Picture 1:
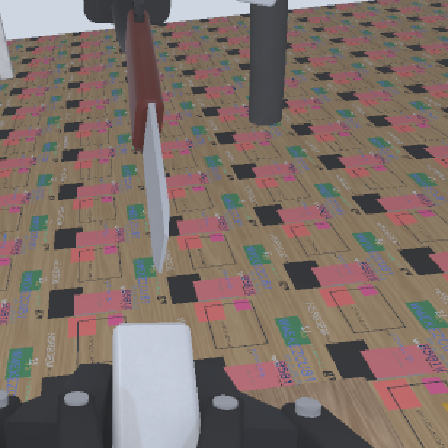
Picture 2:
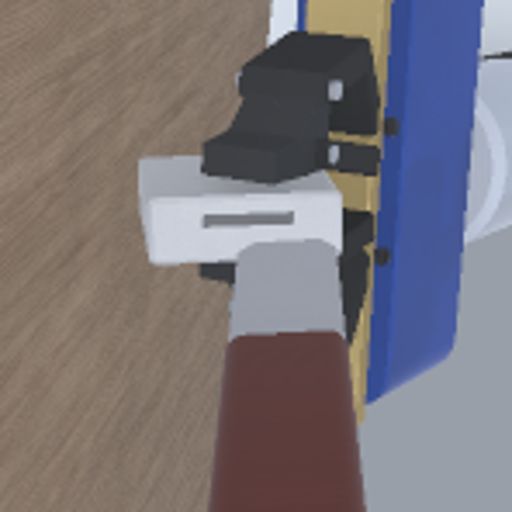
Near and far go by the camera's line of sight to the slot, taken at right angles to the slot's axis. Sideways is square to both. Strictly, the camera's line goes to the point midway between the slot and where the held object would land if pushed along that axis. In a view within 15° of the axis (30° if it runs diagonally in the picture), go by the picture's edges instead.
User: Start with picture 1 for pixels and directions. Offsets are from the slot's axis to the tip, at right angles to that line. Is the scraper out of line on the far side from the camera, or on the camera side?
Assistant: On the camera side, 4 mm.
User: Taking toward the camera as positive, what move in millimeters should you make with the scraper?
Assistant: -4 mm
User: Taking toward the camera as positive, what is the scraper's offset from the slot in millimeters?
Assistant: 4 mm
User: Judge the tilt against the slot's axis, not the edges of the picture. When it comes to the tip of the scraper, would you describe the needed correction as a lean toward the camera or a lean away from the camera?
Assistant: Away
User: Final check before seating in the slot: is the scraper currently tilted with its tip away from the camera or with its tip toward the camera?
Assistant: It is tilted with its tip 8.3° toward the camera.
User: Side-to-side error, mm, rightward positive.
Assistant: 4 mm
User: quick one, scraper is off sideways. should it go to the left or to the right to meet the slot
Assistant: to the left
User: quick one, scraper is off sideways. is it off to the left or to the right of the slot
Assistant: to the right
